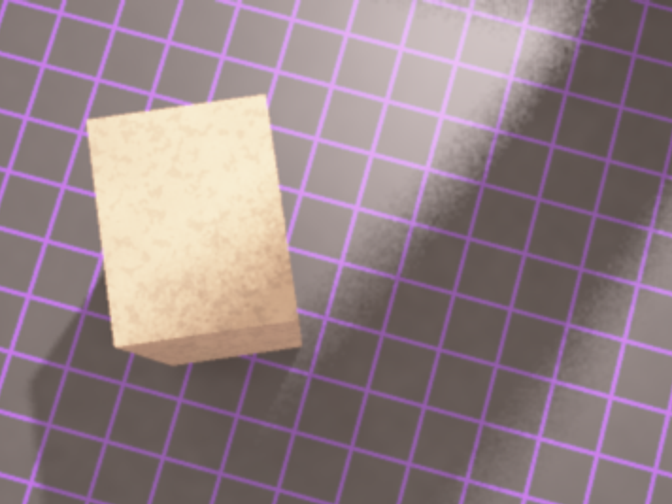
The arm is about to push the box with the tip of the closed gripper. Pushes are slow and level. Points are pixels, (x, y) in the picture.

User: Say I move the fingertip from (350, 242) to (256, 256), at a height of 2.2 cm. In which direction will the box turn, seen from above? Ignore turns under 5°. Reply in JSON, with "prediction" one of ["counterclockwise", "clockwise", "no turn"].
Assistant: {"prediction": "no turn"}
